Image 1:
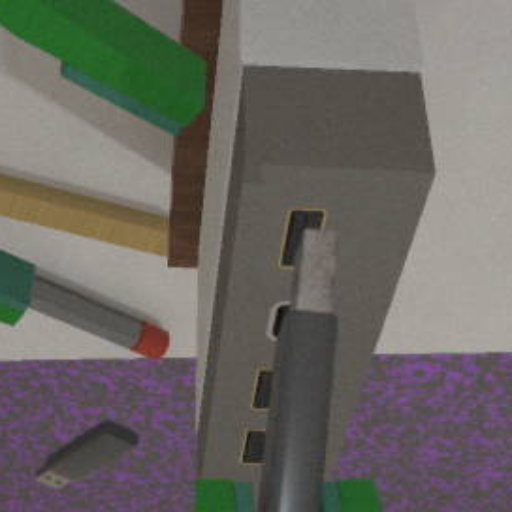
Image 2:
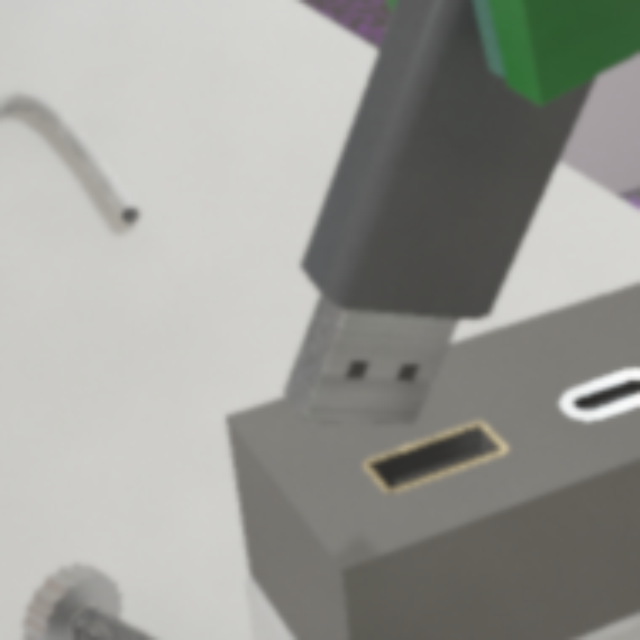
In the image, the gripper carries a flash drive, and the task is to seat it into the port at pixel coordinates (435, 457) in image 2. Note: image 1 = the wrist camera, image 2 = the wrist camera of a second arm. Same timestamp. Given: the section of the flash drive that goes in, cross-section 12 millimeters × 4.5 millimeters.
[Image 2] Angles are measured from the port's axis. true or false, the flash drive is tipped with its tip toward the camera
true

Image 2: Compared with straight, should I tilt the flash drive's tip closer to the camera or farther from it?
Farther from the camera.

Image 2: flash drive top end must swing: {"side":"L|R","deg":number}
{"side":"L","deg":23}

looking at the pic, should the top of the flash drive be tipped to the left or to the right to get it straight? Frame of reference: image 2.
left

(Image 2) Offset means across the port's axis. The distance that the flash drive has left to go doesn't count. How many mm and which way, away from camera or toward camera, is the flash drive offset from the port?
3.2 mm toward the camera.

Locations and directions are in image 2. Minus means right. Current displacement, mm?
7.7 mm
